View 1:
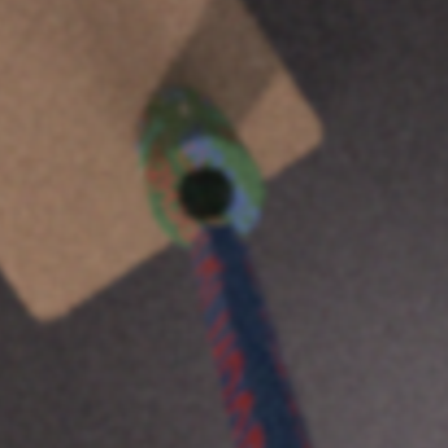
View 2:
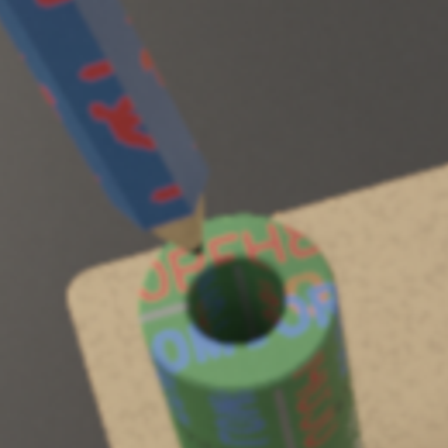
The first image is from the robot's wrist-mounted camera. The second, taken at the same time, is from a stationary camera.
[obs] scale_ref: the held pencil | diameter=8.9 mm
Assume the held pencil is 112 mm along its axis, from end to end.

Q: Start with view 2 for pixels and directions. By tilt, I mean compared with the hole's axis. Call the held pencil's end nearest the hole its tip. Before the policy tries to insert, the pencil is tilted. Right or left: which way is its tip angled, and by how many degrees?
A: Right, 9 degrees
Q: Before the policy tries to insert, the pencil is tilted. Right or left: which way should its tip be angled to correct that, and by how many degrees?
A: Left, 9 degrees
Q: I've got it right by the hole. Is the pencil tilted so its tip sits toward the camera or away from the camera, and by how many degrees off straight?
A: Tip toward the camera, 4°
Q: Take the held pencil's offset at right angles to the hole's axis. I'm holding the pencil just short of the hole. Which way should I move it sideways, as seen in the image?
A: Right.
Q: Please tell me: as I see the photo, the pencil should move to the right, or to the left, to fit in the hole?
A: To the right
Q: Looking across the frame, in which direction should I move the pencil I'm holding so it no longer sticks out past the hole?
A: To the right.
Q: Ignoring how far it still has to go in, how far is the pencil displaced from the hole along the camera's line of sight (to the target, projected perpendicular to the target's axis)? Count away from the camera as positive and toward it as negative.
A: +1 mm
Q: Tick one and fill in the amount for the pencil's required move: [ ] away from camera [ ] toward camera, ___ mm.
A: Toward camera, 1 mm
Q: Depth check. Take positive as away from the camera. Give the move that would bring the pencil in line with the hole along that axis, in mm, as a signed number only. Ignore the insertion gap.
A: -1
